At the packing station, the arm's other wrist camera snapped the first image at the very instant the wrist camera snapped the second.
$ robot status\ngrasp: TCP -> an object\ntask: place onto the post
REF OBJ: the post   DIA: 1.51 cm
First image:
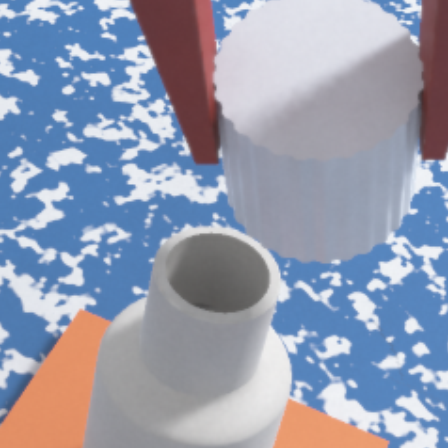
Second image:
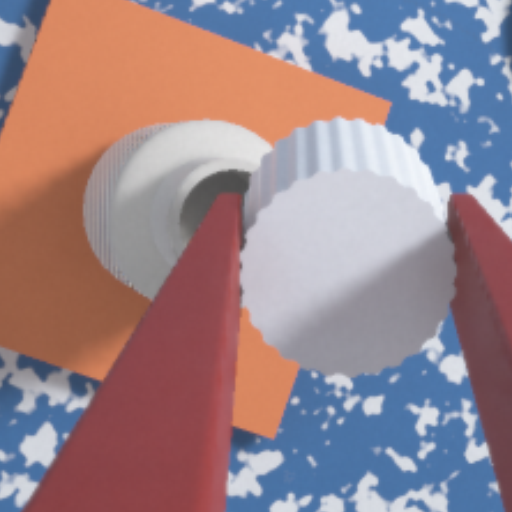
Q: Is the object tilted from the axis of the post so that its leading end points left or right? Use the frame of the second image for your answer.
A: right
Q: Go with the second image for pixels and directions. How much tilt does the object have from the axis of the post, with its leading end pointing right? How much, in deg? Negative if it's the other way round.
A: 12
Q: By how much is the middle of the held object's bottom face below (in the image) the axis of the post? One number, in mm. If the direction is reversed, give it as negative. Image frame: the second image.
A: -1.7
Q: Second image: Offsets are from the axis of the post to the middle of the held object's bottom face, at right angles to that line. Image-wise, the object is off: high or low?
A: High
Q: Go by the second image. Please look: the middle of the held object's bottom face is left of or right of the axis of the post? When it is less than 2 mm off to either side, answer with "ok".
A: right
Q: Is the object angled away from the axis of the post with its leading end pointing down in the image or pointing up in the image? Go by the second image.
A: up
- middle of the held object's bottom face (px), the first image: (320, 180)
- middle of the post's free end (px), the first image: (218, 271)
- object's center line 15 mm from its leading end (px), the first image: (318, 102)
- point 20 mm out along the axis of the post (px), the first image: (247, 146)
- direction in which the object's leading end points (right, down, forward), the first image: [0.04, 0.58, 0.82]
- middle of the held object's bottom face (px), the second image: (341, 212)
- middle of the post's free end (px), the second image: (232, 223)
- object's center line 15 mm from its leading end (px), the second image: (346, 256)
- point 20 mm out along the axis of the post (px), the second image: (269, 231)
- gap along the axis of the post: 15.2 mm
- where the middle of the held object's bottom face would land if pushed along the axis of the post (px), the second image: (308, 208)
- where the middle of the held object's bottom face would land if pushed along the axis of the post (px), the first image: (293, 271)
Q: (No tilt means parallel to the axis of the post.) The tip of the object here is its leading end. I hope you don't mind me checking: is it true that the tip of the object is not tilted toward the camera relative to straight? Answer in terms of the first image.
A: Yes
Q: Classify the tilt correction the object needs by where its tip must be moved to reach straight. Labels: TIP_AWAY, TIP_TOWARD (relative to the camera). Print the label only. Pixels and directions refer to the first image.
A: TIP_TOWARD
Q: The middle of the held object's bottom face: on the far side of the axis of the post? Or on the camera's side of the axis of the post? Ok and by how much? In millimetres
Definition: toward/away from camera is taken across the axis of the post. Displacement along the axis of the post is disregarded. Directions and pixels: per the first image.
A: 3.2 mm to the far side
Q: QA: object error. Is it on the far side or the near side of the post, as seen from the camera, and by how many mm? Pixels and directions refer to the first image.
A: Far side, 3.2 mm
